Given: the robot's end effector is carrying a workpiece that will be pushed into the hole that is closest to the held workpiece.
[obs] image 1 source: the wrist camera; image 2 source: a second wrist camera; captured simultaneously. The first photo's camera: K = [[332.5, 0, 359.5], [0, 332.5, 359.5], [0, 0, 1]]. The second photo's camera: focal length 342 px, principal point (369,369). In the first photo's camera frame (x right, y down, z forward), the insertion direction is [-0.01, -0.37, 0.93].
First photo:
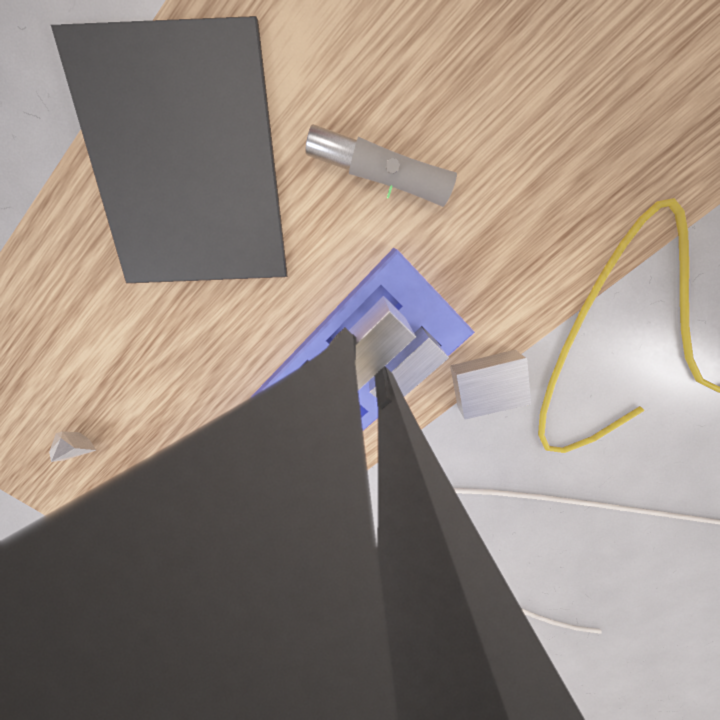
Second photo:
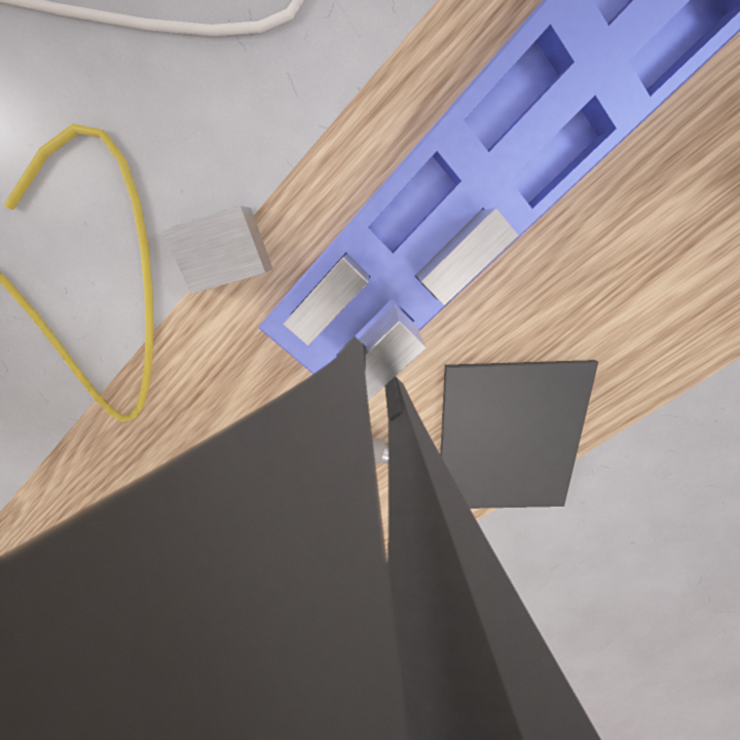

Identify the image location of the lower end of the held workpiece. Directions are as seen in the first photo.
(364,336)

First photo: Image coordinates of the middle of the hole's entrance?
(363,324)

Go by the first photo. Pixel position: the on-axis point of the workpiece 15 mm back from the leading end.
(365,347)

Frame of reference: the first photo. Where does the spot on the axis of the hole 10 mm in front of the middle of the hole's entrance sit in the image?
(364,329)

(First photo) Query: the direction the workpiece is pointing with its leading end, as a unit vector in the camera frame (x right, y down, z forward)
[-0.01, -0.36, 0.93]

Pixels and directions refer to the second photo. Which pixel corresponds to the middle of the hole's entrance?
(374,338)

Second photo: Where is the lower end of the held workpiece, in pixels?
(374,345)

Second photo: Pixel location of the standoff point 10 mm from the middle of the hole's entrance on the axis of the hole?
(374,345)

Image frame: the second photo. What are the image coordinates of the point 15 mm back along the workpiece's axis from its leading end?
(374,357)

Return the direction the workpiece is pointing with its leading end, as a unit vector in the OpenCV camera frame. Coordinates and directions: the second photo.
[0.01, -0.39, 0.92]

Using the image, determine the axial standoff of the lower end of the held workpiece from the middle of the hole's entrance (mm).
14.4

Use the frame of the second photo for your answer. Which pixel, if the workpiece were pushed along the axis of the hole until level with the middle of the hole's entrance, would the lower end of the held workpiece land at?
(374,335)

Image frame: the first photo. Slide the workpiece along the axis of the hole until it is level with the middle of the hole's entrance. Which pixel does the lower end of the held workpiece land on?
(363,327)

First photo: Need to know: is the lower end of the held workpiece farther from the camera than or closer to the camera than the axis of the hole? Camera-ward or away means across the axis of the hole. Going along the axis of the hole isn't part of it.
Farther

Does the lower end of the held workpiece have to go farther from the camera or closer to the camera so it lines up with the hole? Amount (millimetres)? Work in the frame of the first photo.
1.6 mm closer

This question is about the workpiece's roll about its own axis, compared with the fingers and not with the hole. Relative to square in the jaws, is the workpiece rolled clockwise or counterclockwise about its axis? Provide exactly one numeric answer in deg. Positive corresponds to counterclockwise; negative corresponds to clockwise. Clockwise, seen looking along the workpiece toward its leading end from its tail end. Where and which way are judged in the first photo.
+1.6

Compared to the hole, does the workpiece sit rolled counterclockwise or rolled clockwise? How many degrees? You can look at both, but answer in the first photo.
0.0°

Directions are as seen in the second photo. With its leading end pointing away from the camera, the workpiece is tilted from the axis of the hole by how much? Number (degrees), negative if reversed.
-0.1

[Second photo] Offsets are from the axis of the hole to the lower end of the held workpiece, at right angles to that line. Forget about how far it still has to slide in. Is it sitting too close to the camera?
Yes

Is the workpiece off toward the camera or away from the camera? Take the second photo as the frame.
toward the camera
